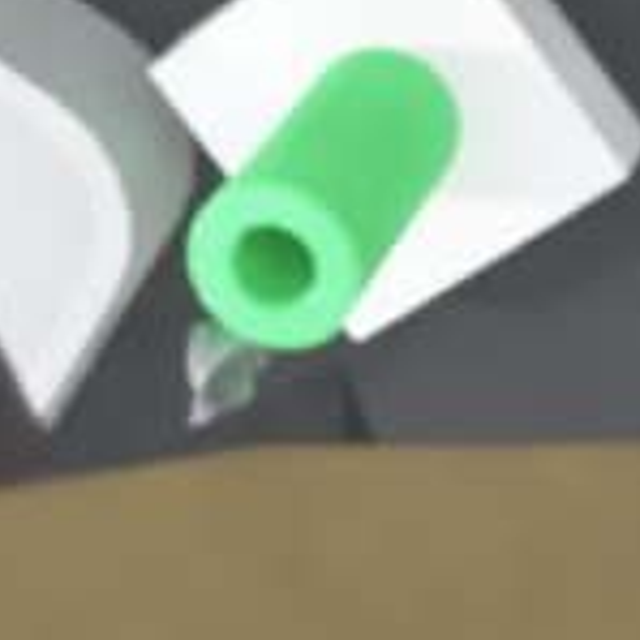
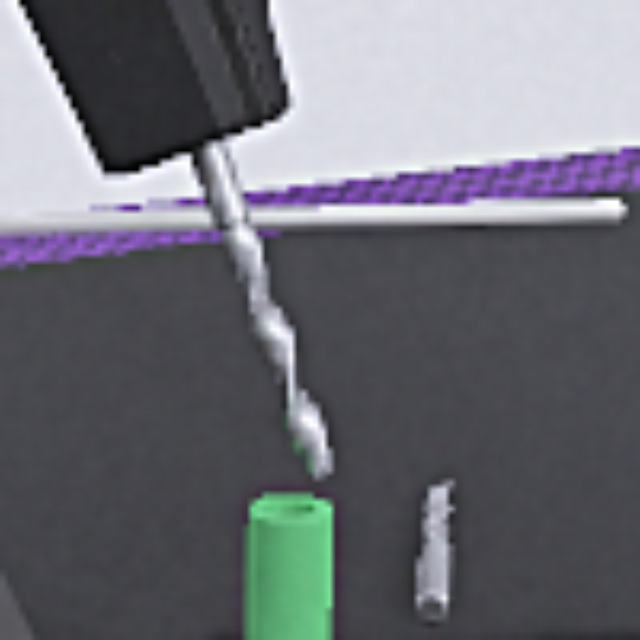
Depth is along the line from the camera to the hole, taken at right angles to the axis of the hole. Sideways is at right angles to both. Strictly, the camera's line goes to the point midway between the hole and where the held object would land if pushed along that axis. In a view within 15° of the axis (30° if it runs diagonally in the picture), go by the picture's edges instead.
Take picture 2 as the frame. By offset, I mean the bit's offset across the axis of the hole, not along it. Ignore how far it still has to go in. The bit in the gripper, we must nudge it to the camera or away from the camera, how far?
To the camera, 1 mm.

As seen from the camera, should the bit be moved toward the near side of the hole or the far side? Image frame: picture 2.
near

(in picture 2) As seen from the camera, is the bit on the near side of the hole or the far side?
far

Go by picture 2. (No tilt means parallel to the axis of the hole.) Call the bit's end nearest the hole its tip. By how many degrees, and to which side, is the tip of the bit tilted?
20.9° to the right

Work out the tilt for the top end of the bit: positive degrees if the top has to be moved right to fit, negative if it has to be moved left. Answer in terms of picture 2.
+20.9°

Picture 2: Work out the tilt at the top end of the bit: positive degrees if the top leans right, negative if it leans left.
-20.9°

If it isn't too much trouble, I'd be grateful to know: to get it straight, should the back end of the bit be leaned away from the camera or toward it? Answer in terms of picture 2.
Toward

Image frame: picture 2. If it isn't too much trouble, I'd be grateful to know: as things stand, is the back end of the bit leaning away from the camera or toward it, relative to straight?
Away

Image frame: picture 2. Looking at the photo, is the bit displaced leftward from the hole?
No

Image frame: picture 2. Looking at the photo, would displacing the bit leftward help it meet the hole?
Yes

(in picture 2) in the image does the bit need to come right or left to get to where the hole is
left
